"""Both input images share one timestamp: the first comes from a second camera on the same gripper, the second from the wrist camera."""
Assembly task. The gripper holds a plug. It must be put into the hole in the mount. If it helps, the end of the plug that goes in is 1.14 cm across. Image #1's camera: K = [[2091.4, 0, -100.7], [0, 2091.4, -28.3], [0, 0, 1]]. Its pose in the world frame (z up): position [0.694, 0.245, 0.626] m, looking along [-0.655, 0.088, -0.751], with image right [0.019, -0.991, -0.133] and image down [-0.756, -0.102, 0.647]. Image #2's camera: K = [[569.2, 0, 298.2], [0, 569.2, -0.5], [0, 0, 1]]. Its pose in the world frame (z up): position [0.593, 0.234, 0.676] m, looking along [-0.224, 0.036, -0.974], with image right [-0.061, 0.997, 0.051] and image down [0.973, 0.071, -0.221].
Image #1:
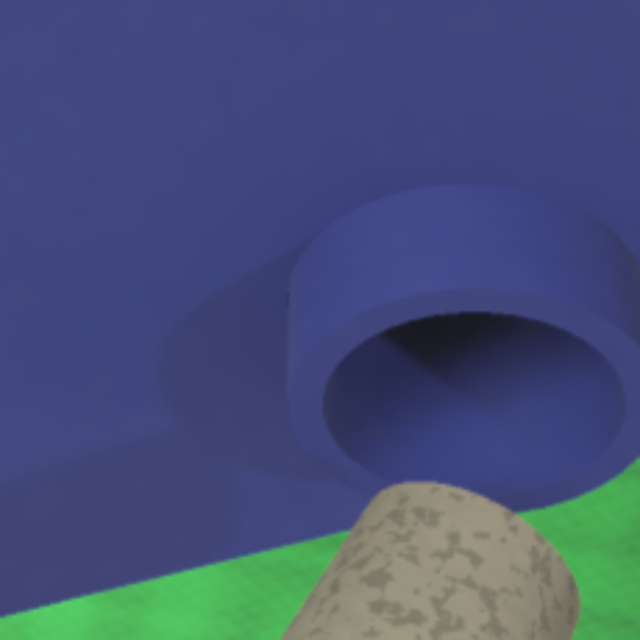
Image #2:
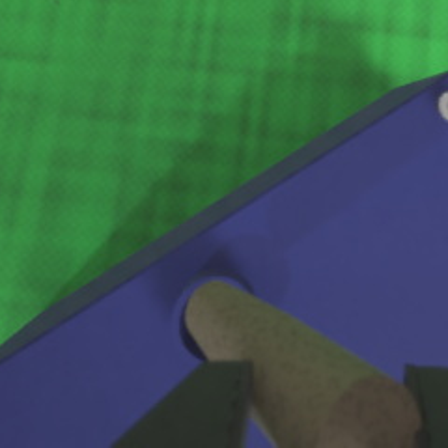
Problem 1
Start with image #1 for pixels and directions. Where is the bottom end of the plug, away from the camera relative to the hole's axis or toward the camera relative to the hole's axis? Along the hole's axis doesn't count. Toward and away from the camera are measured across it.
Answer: Away

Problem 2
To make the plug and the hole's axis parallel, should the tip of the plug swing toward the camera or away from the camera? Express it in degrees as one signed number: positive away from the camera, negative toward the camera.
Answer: -6
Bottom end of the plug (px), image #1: (468, 566)
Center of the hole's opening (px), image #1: (472, 408)
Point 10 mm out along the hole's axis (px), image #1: (491, 627)
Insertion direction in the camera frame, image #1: [0.13, -0.65, 0.75]
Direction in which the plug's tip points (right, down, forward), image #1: [0.54, -0.55, 0.64]
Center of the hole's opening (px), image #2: (214, 323)
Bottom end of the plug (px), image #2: (212, 310)
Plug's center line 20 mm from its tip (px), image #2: (264, 356)
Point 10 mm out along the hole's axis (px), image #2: (208, 345)
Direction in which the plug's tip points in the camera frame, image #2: [-0.47, 0.18, 0.87]
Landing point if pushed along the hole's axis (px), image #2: (215, 301)
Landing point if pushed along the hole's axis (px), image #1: (460, 459)

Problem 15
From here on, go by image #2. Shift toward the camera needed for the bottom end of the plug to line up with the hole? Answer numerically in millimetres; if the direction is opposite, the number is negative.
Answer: -3.3

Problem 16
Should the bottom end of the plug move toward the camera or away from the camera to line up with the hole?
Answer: Away
